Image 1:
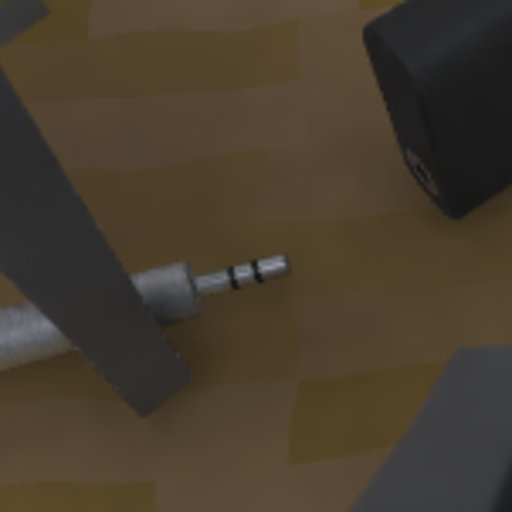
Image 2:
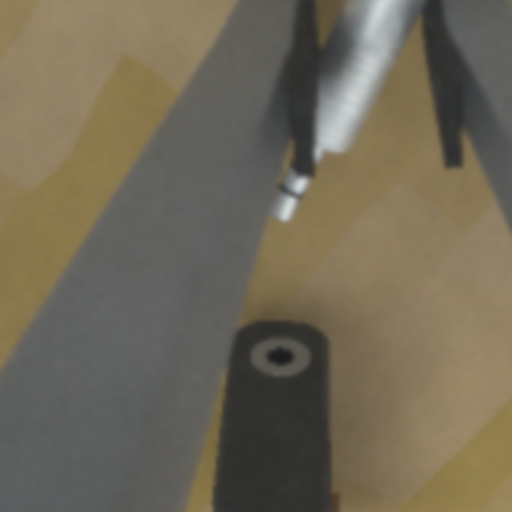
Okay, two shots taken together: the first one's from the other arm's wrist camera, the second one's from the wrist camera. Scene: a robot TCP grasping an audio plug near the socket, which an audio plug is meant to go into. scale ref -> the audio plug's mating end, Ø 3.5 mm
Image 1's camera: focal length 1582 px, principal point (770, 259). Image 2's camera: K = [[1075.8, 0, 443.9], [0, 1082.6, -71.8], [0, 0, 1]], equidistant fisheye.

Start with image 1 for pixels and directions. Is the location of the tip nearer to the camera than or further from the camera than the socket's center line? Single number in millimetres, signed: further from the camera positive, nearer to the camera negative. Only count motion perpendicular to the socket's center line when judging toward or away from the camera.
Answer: +0.3
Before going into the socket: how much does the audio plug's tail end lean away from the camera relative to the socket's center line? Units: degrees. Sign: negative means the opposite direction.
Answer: +11
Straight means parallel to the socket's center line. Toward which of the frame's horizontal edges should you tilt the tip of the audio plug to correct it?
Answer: Toward the top edge
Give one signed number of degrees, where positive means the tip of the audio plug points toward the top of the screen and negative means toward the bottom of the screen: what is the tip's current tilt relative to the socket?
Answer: -19
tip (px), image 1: (289, 263)
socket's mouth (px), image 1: (422, 172)
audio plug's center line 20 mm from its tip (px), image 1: (153, 299)
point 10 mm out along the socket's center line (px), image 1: (367, 208)
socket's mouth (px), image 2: (280, 356)
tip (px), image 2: (279, 214)
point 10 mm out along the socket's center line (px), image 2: (280, 301)
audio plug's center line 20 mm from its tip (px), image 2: (340, 91)
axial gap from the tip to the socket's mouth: 24.1 mm
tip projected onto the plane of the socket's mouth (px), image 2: (278, 354)
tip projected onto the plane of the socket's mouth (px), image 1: (424, 175)
